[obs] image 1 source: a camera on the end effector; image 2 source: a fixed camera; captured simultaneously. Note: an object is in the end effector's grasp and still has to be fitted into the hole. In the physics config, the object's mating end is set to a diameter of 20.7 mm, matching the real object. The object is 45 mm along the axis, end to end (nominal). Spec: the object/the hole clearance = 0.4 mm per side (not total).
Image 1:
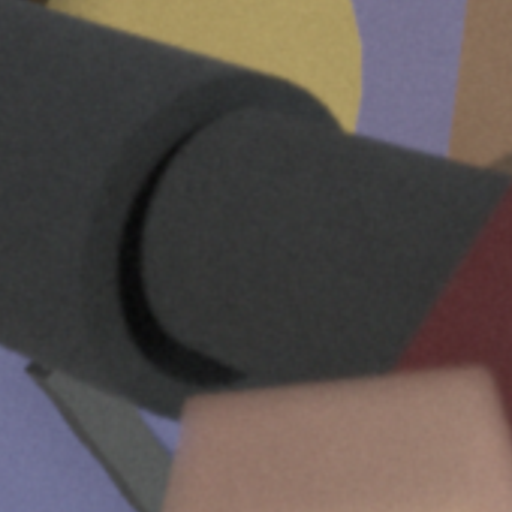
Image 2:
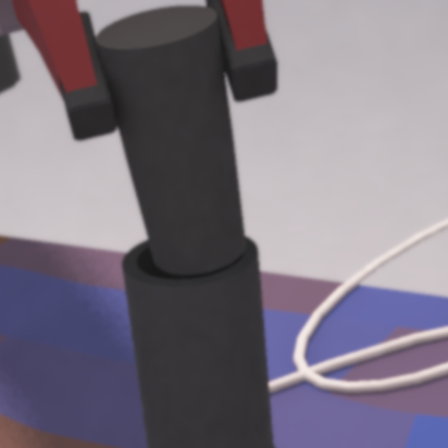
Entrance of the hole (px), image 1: [233, 251]
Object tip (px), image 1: [237, 230]
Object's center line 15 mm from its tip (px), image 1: [392, 287]
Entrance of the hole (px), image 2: [189, 255]
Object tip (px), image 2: [199, 250]
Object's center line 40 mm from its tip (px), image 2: [161, 56]
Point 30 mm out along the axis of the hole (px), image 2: [173, 109]
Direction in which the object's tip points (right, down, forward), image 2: [0.20, 0.83, 0.53]
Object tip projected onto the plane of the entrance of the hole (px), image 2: [200, 255]
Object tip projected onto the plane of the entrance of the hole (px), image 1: [227, 227]
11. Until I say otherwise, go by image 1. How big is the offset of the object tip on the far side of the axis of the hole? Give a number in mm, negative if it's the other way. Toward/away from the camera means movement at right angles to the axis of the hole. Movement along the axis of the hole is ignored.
-1.3
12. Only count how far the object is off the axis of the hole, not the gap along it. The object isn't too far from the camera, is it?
No, it isn't.
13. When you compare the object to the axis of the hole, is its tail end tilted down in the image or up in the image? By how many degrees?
Down, 0.2°
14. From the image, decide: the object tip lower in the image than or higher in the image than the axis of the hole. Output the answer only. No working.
Higher
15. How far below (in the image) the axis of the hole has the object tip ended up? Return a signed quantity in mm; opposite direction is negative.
-1.6
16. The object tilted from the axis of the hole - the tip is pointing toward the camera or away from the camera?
Toward
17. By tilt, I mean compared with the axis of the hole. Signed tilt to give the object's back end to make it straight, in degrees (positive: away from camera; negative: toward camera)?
-5.7°
